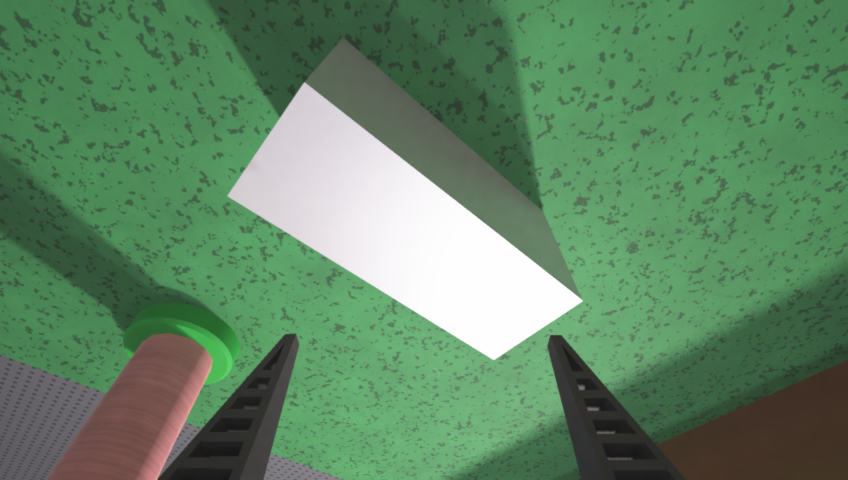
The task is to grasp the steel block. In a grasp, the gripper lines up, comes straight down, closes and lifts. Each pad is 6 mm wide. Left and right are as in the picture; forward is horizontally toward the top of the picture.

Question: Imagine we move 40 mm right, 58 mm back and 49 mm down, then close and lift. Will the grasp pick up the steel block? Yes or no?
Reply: No

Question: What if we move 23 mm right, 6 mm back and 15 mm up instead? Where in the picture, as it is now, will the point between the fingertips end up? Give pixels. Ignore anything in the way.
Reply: [489, 385]

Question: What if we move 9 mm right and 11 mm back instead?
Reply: [445, 358]
